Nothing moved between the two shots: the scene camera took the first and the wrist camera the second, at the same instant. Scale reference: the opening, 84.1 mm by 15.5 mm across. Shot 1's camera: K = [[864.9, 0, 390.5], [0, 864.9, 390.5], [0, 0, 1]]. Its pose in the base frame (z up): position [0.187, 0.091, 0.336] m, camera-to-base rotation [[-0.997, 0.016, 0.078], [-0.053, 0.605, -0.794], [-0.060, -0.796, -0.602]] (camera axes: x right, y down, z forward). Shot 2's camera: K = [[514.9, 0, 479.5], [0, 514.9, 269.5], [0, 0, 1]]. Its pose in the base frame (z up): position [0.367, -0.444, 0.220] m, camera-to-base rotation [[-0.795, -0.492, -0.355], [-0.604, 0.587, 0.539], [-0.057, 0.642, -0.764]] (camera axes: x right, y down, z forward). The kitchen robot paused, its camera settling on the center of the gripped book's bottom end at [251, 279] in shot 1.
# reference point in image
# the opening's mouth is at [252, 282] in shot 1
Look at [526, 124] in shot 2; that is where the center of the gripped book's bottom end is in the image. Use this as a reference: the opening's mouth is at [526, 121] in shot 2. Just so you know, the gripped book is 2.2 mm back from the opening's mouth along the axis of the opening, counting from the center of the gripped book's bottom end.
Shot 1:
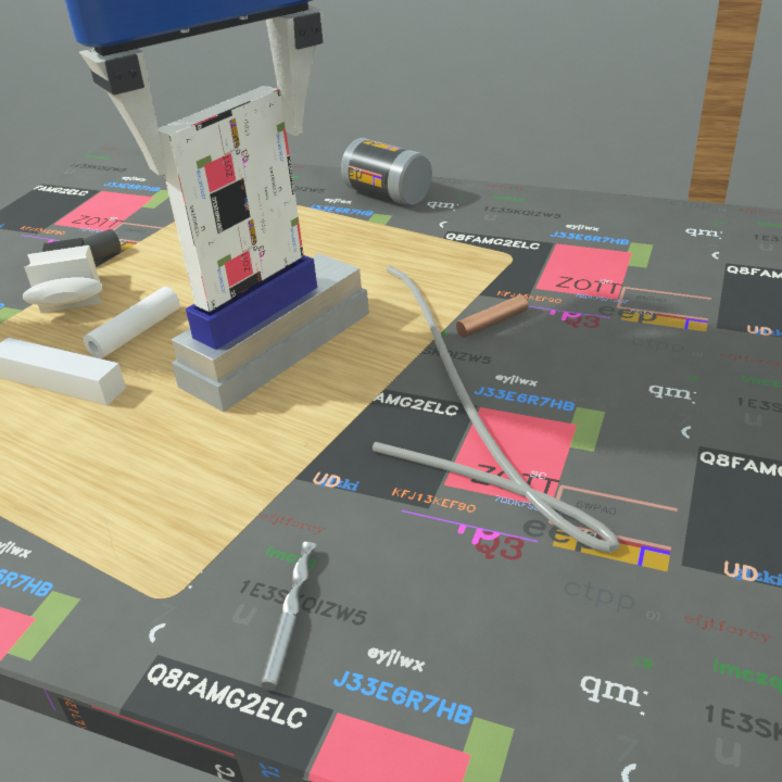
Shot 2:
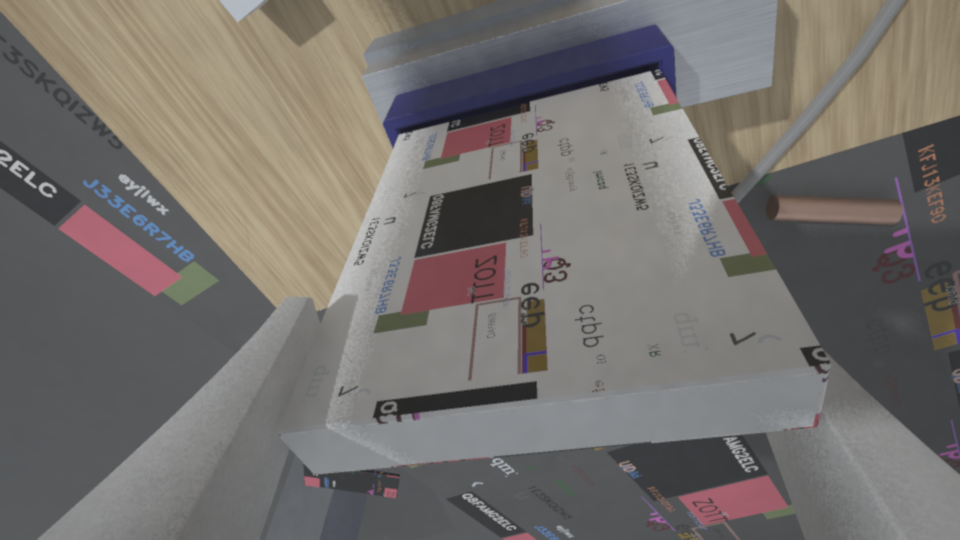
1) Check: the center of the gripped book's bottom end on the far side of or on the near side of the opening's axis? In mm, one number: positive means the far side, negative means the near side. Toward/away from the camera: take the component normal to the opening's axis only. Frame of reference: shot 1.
0.0
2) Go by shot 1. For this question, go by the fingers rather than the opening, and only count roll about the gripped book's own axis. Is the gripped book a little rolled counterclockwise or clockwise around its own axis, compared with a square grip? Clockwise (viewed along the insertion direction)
Counterclockwise
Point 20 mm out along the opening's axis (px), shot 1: [247, 255]
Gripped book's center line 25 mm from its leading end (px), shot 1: [245, 245]
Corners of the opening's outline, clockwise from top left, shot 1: [194, 307], [289, 253], [305, 259], [210, 315]
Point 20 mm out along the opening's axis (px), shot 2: [527, 149]
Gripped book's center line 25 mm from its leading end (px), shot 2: [527, 161]
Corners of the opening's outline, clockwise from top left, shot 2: [398, 130], [659, 63], [662, 111], [414, 170]
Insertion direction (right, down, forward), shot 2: [0.06, -0.64, 0.76]
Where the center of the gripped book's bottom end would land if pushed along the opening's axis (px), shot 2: [526, 121]
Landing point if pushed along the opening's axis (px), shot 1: [252, 282]
